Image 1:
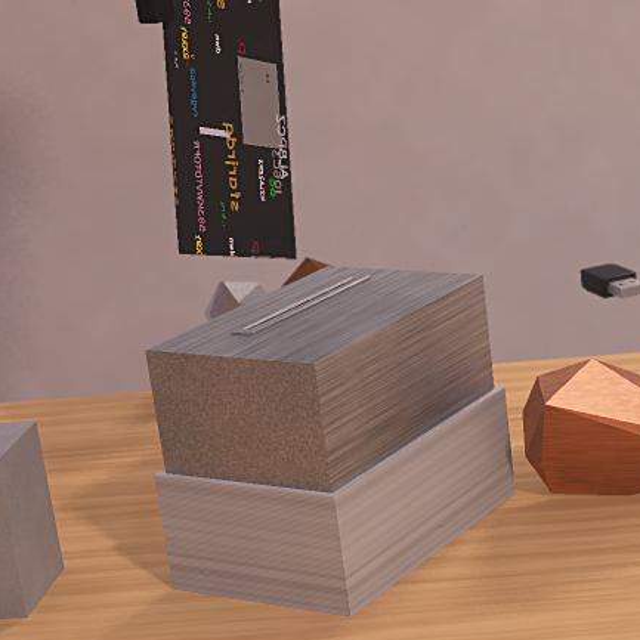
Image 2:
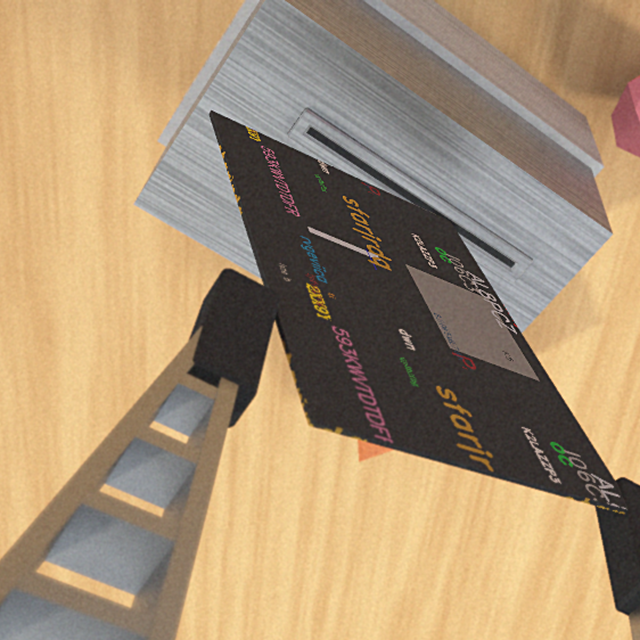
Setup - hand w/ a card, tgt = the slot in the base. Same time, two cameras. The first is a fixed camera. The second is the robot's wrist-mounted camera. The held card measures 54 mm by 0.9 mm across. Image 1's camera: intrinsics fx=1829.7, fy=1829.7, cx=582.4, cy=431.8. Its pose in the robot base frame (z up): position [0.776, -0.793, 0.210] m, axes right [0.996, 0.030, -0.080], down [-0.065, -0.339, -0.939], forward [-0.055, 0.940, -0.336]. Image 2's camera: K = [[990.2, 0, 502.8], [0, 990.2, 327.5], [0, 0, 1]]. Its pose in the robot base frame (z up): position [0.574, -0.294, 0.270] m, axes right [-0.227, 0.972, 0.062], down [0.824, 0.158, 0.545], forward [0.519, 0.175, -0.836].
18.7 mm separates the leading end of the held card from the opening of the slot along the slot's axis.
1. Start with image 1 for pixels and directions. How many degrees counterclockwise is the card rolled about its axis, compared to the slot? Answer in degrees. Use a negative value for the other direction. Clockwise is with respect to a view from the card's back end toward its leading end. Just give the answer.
3
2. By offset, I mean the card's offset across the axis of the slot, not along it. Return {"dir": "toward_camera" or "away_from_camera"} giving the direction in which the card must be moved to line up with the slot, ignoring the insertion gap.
{"dir": "away_from_camera"}
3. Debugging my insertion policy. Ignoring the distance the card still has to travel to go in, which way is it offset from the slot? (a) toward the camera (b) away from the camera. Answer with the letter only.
a
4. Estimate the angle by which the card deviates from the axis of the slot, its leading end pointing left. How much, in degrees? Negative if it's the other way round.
4
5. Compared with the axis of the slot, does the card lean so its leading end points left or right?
Left
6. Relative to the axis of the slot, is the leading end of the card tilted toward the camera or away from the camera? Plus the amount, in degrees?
Toward, 17°
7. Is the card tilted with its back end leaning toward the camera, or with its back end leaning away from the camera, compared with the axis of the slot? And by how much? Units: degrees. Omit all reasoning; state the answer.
Away, 17°
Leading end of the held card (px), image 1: (240, 256)
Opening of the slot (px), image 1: (303, 301)
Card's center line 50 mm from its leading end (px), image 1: (228, 77)
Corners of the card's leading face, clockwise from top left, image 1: (182, 254), (184, 254), (294, 259), (291, 259)
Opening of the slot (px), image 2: (415, 202)
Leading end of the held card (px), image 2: (339, 171)
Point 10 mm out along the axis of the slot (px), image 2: (415, 223)
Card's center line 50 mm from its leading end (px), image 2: (413, 317)
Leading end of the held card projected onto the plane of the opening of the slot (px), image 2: (346, 134)
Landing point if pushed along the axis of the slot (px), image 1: (249, 320)
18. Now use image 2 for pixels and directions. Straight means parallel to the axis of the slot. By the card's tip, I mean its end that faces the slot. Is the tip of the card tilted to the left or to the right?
The tip is tilted to the left.
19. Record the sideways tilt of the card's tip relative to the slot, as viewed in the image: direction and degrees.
Left, 18°
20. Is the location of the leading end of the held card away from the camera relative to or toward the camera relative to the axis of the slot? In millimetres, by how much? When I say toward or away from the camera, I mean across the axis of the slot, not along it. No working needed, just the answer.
Toward, 14 mm
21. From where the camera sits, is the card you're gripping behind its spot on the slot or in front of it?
In front
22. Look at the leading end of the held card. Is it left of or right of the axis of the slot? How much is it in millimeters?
Left, 16 mm
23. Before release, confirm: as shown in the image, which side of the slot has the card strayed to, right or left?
Left
